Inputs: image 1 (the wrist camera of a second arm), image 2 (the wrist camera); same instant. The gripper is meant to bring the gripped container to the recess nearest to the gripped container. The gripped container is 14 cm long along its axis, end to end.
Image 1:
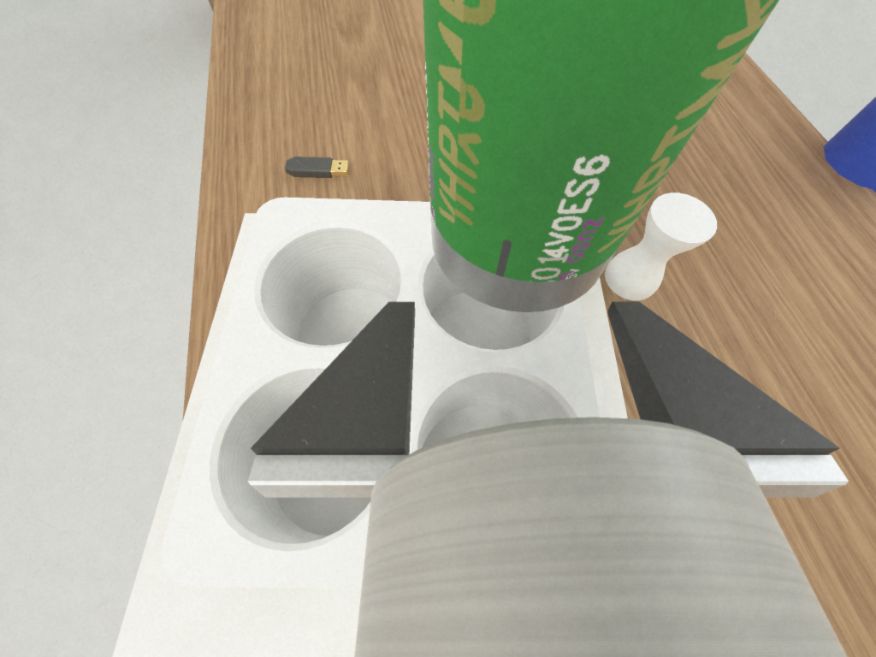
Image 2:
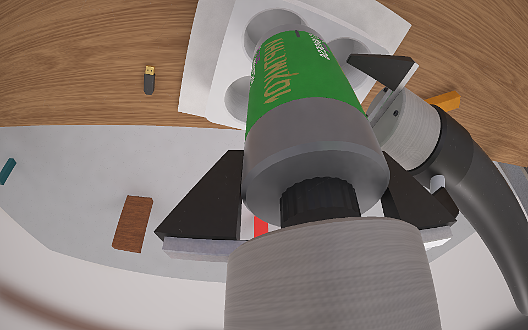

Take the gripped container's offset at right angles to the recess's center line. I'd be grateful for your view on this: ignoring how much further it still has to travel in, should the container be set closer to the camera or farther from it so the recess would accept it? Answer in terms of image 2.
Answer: closer
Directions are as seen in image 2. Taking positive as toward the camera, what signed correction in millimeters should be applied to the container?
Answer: +3.1 mm
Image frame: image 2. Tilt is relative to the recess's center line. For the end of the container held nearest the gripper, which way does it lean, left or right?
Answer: left
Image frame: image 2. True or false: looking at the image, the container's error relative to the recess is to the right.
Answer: True
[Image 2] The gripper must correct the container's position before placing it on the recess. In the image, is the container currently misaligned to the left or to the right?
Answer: To the right
